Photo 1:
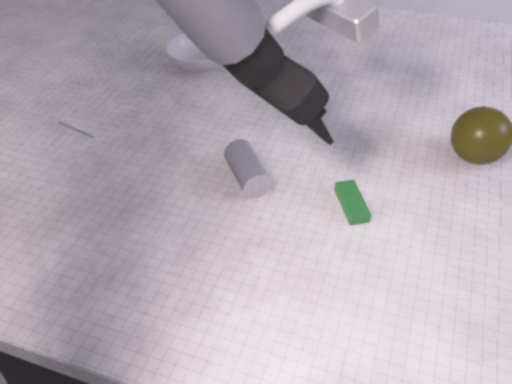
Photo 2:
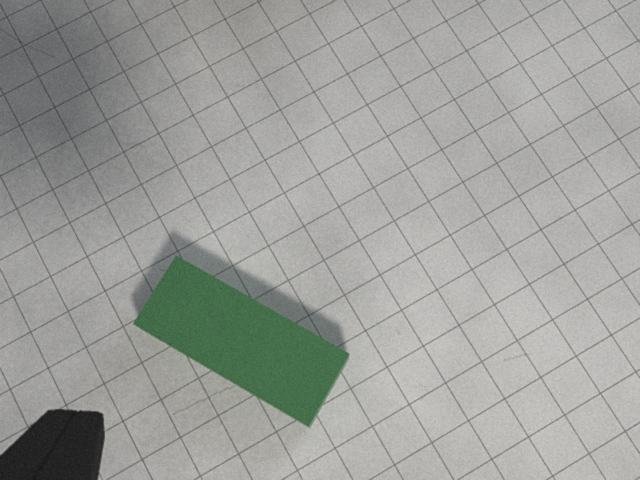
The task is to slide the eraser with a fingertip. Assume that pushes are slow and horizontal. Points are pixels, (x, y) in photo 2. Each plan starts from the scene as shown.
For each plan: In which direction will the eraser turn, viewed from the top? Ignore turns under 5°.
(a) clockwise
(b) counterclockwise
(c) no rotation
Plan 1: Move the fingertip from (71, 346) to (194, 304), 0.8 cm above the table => a
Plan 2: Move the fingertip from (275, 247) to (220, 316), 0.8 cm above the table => b
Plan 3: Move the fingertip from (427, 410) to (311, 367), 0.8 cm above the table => c
